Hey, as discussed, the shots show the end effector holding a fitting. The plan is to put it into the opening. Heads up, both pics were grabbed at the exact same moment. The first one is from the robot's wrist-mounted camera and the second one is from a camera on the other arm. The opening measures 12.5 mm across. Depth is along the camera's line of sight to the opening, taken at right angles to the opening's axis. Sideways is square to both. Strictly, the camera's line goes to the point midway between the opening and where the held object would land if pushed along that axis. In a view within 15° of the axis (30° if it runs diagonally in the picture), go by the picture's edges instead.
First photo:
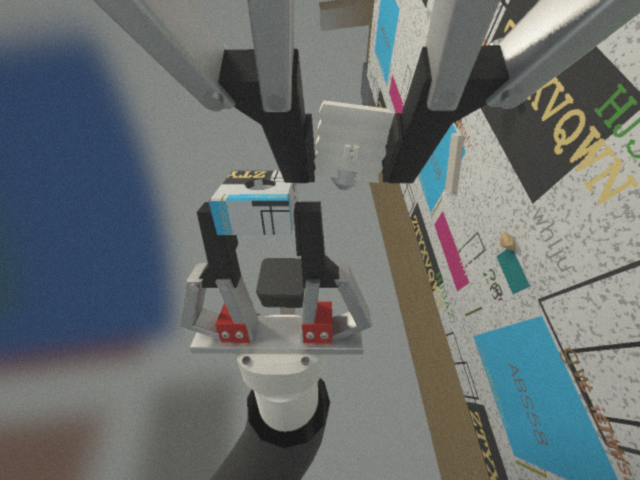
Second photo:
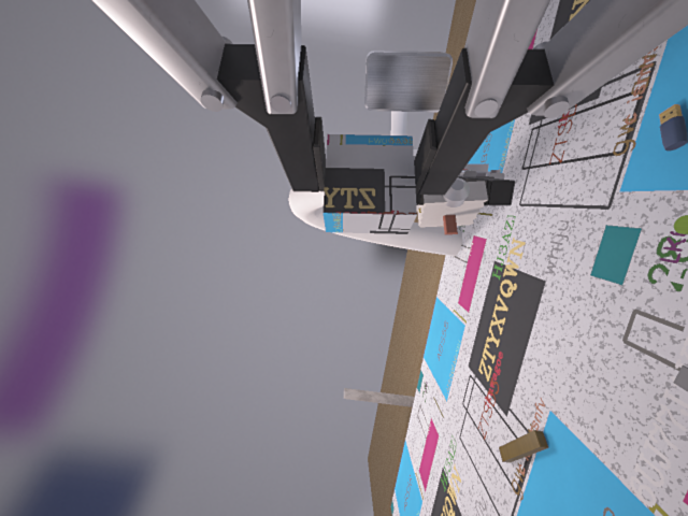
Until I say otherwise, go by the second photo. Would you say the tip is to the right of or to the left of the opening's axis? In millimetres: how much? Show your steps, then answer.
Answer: Tip at (457, 184), opening at (371, 195)
Gap along the axis ≈ 0.5 mm
Pushed straight in, it lands at (457, 184)
Its miss has a component of 76.1 px to the right
Scale that way ≈ 2.57 px/mm
Offset = 76.1 / 2.57 = 29.6 mm
Final answer: right, 29.6 mm

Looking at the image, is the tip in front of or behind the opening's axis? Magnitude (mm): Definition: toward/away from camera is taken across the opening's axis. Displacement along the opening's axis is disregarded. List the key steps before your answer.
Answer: The second photo: tip at (457, 184), opening at (371, 195)
The first photo: tip at (343, 187), opening at (260, 183)
Let g be the gap along the axis, d the offset away from the second photo's camera, and s the offset to the right in the second photo
s ≈ 29.6 mm
In the second photo it looks -8.7 mm out along the axis: 0.52 g - 0.83 d + 0.2 s = -8.7
In the first photo it looks -4.7 mm out along the axis: 0.93 g - 0.37 d + 0.05 s = -4.7
Solving: g = 0.5 mm, d = 17.9 mm
Final answer: behind, 17.9 mm

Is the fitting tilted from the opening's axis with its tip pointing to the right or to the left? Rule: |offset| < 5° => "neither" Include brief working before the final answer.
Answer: Tip at (457, 184)
20 mm back along its center line: (447, 209)
If it were straight, that would be at (442, 209)
The difference has a component of 5.3 px to the right
At about 2.23 px/mm, that's 5.3 / 2.23 = 2.4 mm
Its tail end leans asin(2.4 / 20) = 7° that way, so its tip points to the left
Final answer: left

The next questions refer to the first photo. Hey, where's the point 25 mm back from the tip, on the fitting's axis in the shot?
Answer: (354, 120)

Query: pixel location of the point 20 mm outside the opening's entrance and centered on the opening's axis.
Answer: (253, 133)

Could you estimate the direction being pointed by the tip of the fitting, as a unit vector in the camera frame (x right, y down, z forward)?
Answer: [-0.11, 0.82, 0.55]

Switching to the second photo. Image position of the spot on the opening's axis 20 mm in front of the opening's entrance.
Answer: (367, 218)

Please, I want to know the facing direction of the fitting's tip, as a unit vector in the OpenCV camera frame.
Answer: [-0.13, -0.33, -0.94]

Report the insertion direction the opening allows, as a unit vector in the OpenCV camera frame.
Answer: [0.00, -0.33, -0.94]

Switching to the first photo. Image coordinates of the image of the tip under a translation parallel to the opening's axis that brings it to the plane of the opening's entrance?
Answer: (343, 188)
